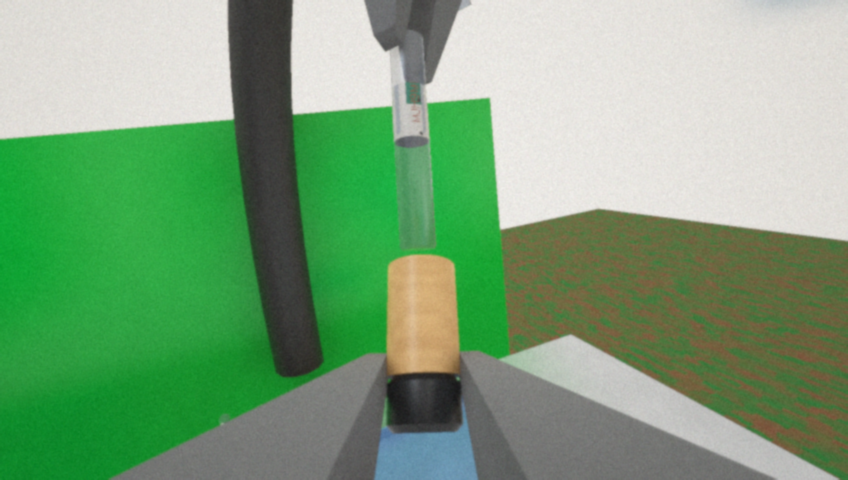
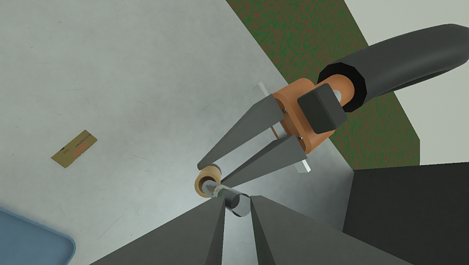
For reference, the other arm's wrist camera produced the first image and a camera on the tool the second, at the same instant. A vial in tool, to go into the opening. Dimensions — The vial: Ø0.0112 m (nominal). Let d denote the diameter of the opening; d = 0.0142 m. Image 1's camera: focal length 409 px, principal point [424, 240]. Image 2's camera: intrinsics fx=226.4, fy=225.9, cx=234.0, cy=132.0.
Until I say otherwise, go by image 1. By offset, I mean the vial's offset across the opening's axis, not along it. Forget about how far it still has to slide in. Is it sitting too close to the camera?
Yes

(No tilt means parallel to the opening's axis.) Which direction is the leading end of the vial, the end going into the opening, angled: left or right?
right

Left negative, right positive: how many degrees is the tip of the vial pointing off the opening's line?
2°

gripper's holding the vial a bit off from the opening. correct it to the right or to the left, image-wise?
to the right

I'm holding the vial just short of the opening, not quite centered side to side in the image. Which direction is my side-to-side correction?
Rightward.

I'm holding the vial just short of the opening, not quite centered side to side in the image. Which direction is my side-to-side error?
Leftward.

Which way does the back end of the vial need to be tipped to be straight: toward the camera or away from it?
The back end needs to be tipped away from the camera.

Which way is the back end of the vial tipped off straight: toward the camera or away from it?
The back end is tipped toward the camera.

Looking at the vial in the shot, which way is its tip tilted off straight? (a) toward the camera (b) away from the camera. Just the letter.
b
